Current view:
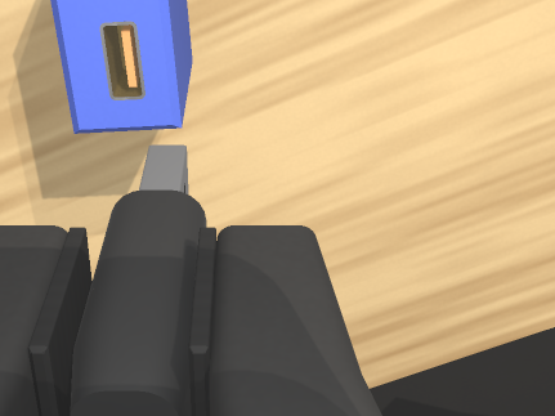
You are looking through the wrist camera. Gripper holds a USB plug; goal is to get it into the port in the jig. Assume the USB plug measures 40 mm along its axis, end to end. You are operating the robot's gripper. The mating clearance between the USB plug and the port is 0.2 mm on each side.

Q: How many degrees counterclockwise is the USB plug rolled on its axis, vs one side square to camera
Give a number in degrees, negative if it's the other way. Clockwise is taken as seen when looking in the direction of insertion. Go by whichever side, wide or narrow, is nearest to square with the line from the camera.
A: 11
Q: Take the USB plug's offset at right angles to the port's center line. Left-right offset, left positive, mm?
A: -10.7 mm
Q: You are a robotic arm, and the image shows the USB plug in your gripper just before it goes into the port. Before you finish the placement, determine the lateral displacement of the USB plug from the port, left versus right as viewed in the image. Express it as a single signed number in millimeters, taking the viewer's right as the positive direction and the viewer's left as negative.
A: +10.7 mm
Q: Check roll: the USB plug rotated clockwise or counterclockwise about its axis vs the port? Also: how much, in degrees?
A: 3 degrees clockwise
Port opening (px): [123, 61]
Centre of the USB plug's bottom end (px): [170, 188]
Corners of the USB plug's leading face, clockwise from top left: [148, 144], [186, 144], [190, 229], [154, 229]
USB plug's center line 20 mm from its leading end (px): [153, 290]
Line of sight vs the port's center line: 23 degrees
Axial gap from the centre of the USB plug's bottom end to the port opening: 37.1 mm
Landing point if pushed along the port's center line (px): [189, 71]
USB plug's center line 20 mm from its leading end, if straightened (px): [153, 290]
